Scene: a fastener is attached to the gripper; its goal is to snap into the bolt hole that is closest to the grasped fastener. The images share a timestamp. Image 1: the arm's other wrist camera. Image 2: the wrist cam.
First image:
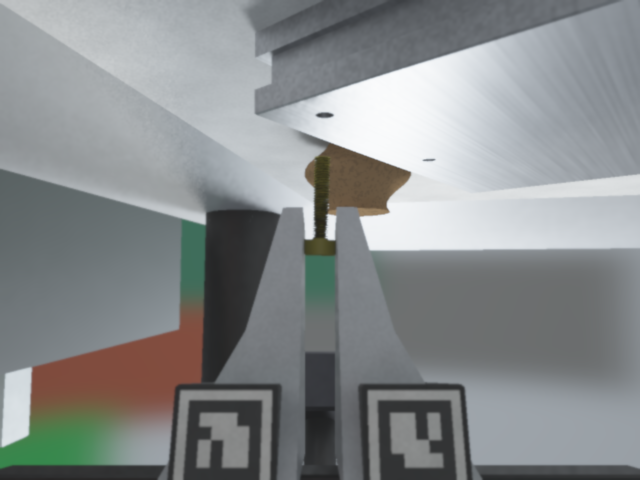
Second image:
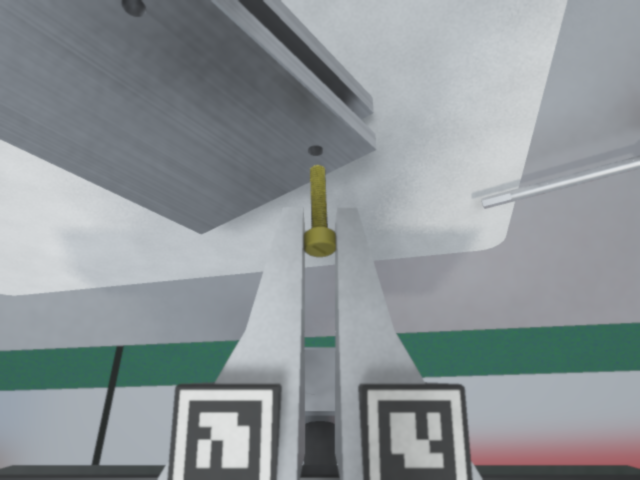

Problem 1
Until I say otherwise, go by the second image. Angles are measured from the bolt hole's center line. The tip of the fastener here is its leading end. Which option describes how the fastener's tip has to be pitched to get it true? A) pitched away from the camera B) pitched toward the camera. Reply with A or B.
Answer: B

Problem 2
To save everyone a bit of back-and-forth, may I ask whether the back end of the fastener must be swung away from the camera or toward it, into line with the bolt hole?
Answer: Away

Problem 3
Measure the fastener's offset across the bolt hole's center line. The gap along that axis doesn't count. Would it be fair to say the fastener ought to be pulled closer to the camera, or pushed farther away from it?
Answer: pushed

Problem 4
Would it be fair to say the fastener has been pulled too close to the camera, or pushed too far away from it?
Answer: pulled

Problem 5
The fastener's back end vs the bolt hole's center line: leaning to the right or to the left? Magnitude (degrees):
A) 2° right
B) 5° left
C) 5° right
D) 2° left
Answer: A

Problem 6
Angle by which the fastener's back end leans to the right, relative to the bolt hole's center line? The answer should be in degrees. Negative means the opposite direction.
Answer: 2
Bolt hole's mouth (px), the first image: (324, 115)
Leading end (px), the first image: (322, 157)
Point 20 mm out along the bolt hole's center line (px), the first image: (324, 200)
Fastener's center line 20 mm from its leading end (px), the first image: (320, 241)
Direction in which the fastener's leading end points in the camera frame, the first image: [0.03, -1.00, 0.03]
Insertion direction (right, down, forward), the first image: [0.00, -1.00, 0.08]
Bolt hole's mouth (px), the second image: (315, 150)
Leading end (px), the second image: (317, 169)
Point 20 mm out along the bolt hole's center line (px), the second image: (315, 214)
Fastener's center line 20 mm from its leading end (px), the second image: (319, 237)
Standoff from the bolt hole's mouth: 9.0 mm
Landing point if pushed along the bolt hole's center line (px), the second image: (317, 142)
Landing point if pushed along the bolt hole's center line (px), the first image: (322, 120)

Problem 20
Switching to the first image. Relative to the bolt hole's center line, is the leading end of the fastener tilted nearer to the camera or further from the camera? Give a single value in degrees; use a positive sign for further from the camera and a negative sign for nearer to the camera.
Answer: -2

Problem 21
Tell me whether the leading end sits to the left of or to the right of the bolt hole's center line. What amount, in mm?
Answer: Left, 0.6 mm
